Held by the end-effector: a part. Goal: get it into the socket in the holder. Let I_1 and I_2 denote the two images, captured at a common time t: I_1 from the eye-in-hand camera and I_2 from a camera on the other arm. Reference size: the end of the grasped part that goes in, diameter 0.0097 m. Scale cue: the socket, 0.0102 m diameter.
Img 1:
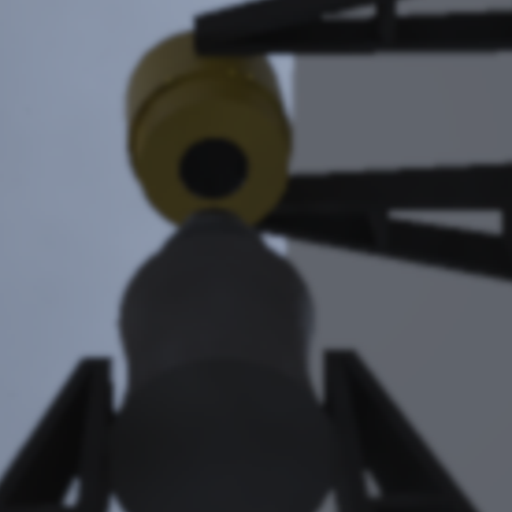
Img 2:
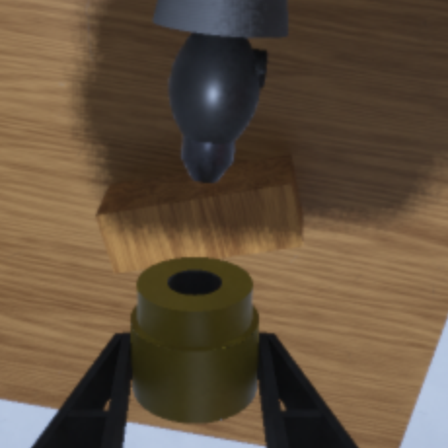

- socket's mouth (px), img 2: (194, 282)
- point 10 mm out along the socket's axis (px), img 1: (218, 200)
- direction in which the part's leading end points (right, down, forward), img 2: [-0.09, 0.93, 0.36]
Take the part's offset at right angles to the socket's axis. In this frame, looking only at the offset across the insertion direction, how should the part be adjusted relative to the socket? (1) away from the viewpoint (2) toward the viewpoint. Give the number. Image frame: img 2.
2
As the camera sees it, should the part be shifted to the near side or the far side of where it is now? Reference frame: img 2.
the near side
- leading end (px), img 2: (204, 178)
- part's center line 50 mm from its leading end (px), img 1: (219, 423)
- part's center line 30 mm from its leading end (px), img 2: (222, 12)
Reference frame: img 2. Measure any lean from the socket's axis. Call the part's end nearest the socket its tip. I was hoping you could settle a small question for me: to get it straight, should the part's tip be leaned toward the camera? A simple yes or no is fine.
No
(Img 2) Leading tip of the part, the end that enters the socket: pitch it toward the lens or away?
Away
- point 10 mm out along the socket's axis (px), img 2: (194, 235)
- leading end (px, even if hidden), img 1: (213, 227)
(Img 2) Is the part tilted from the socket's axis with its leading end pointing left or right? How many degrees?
left, 5°
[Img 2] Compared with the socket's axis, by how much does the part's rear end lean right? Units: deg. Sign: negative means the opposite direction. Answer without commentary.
+5
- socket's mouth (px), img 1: (213, 168)
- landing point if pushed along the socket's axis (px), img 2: (204, 278)
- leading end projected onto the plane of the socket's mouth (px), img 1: (203, 158)
